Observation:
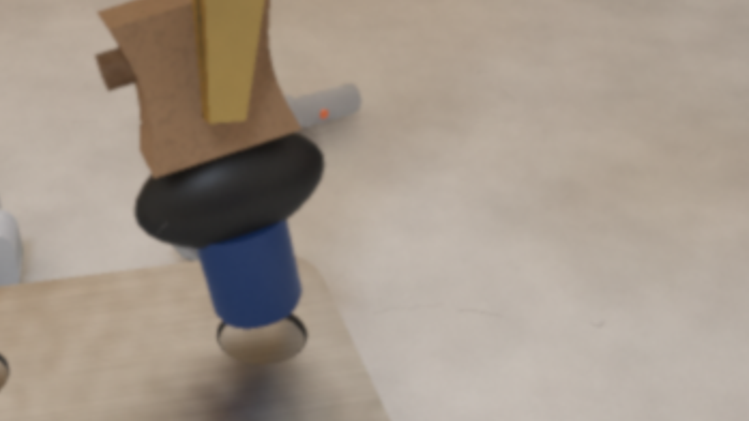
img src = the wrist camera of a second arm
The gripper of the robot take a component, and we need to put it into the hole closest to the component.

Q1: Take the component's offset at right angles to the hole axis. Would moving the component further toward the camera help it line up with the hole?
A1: No

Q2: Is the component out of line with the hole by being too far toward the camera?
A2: Yes

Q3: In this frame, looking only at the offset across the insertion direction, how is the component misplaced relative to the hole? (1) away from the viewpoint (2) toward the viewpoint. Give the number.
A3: 2

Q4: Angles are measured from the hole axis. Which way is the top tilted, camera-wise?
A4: Away from the camera.

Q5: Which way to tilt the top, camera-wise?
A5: Toward the camera.

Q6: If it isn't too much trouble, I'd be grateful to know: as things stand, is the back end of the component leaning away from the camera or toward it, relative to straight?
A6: Away

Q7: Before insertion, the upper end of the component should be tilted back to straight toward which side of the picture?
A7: Right
